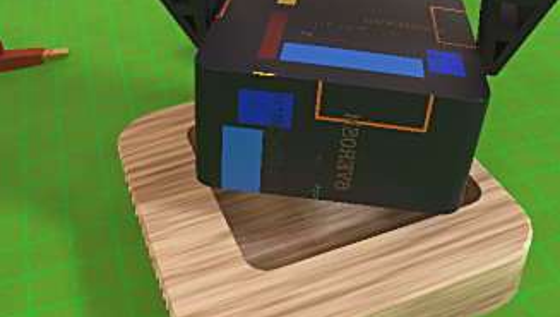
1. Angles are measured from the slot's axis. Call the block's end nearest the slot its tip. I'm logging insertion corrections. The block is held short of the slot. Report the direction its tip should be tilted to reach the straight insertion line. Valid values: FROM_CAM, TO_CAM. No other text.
FROM_CAM
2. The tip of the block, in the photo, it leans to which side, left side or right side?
left
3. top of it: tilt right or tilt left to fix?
left
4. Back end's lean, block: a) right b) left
a
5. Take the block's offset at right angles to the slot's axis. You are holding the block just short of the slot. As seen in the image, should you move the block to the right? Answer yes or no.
No
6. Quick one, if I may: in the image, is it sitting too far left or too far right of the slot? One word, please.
right
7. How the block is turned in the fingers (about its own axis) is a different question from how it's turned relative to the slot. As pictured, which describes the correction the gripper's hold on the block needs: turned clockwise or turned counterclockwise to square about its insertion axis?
It needs to be turned clockwise.
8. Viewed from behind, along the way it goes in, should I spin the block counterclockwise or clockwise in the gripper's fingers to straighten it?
clockwise
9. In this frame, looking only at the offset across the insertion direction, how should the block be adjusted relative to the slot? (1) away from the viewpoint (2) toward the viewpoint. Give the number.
2
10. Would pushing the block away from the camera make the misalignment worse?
Yes
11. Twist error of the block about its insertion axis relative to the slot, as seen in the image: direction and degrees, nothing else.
clockwise 27°
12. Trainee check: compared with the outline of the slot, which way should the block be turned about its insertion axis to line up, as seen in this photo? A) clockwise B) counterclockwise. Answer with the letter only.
B
